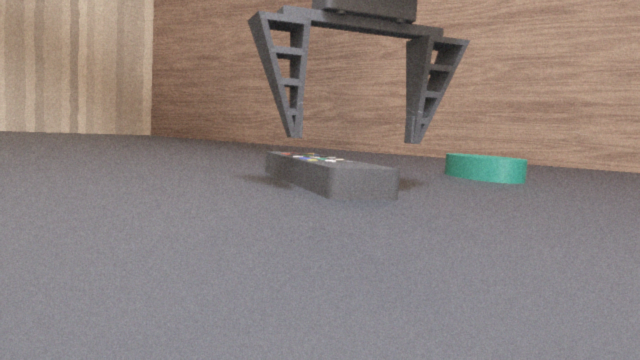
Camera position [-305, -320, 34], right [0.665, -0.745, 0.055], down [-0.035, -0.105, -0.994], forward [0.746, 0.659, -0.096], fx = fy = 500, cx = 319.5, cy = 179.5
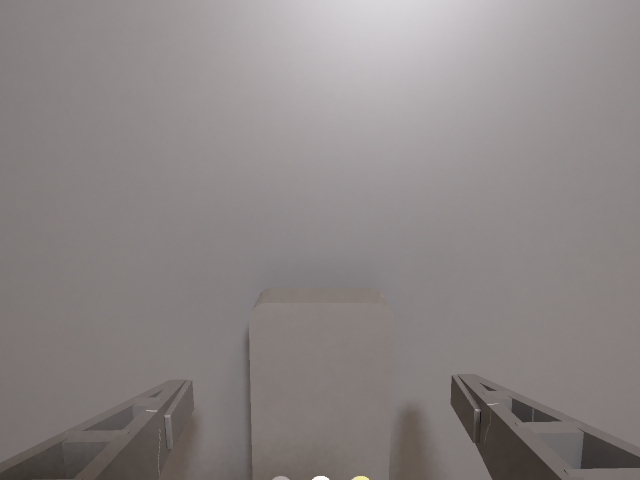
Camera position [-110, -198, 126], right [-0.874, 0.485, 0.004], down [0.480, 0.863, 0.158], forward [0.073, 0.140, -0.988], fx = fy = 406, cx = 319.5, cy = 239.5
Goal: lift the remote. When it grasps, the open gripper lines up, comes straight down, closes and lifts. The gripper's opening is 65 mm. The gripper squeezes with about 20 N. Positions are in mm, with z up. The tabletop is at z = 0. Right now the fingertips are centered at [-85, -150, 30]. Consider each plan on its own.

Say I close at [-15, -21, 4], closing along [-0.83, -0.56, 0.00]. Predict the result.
A finger hits the remote on the way in.

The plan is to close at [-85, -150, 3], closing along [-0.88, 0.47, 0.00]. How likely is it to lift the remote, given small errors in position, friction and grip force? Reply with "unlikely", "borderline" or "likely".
likely

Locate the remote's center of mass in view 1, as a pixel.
[319, 170]

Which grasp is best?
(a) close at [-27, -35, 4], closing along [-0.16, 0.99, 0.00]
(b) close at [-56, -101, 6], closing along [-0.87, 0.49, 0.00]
(b)

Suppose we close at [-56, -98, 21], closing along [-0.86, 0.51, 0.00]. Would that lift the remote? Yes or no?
No

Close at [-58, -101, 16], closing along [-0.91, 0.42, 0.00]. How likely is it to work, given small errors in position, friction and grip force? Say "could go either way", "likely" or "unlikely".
could go either way

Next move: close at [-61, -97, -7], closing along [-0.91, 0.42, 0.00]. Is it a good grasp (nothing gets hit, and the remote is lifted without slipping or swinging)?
No
